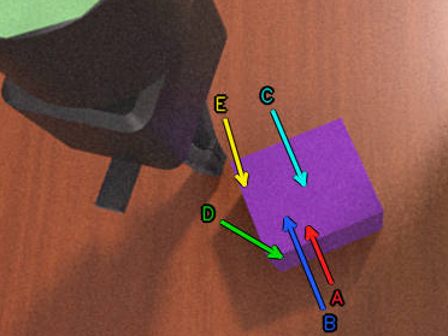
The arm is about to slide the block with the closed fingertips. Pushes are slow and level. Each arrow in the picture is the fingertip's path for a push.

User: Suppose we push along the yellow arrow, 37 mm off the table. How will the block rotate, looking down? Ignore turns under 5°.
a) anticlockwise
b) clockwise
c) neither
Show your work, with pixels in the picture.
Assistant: The push goes from (225, 120) to (244, 184).
In the picture, it goes mostly down.
The center of mass is at (310, 197). Projected to the push's height, it's at (307, 188).
The push's line passes left of the center of mass.
Pushing down, left of the center of mass, turns it counterclockwise.
Answer: a
